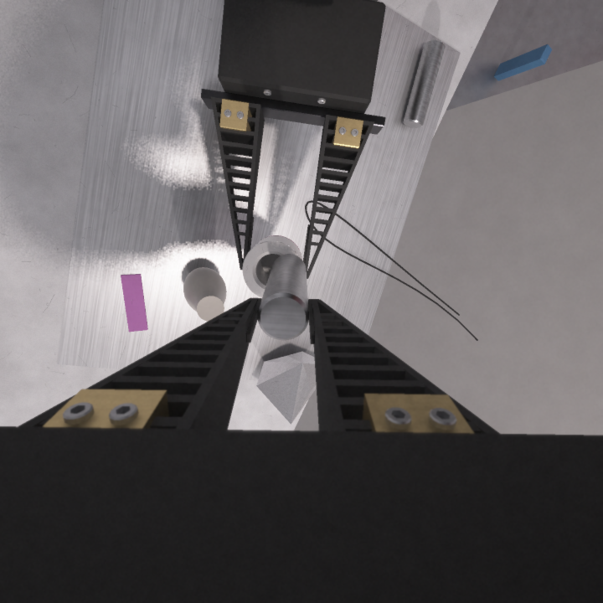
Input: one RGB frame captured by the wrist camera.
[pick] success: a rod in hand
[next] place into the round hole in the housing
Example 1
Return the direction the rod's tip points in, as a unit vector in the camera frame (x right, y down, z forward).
[0.00, -0.34, 0.94]
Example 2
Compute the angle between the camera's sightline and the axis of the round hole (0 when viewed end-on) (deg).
12 degrees
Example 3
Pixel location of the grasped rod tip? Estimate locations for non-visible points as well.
(289, 270)
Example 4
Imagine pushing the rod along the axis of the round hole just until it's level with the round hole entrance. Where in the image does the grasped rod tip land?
(289, 270)
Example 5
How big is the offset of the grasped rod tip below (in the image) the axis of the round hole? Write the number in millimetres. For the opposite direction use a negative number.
-0.9
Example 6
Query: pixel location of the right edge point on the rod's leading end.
(303, 270)
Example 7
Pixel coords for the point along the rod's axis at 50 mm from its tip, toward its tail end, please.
(285, 295)
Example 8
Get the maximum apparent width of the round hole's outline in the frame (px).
35 px
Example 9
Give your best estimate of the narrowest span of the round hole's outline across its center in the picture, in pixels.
34 px
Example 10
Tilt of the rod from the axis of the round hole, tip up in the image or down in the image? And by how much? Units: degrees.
up, 4 degrees
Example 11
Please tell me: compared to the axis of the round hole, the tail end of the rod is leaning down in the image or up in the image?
down
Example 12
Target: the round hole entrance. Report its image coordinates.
(272, 271)
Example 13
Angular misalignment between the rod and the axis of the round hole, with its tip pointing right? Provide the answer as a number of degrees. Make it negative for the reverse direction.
0
